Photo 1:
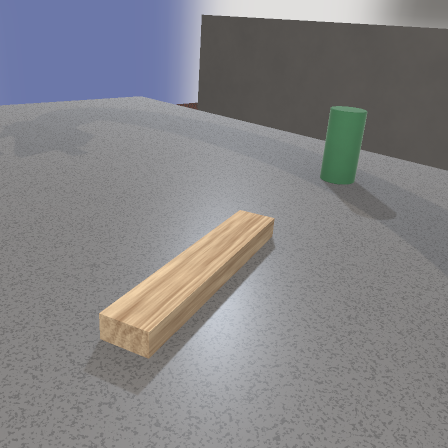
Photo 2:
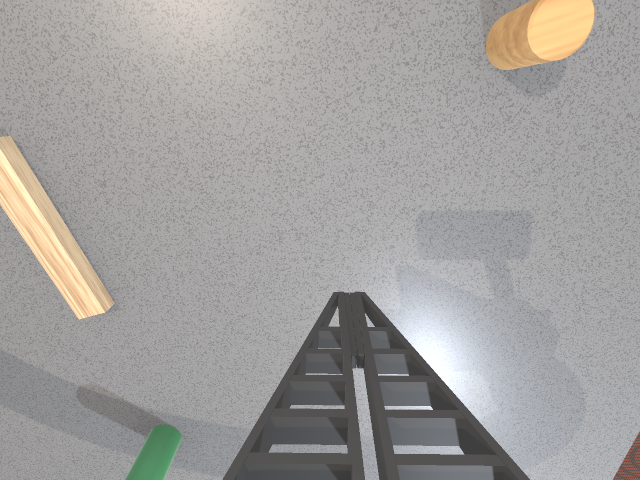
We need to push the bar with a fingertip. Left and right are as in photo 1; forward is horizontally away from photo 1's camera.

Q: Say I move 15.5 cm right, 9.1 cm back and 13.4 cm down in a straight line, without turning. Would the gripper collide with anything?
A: Yes.
